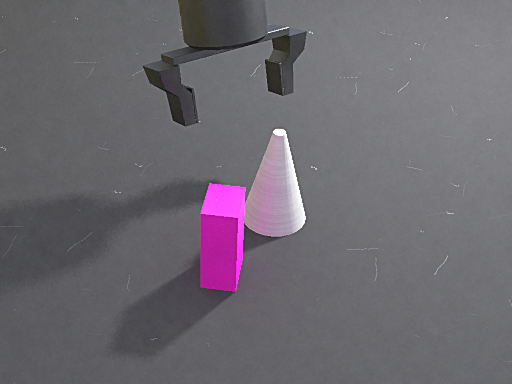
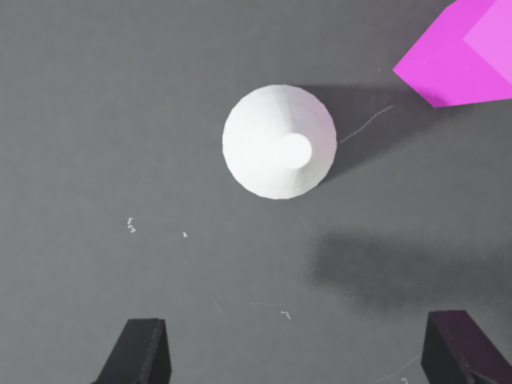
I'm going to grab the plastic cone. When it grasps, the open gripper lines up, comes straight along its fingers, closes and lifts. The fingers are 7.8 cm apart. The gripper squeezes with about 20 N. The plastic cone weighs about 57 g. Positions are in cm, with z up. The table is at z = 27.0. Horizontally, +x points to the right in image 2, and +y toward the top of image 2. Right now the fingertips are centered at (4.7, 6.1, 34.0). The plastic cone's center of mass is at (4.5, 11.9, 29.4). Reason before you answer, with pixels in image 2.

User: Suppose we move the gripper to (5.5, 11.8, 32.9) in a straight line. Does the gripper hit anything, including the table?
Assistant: Path of the gripper's tip: (296, 341) to (321, 152)
Height above the table: 7.0 cm to 5.9 cm
Nothing is in the way.
Answer: No.
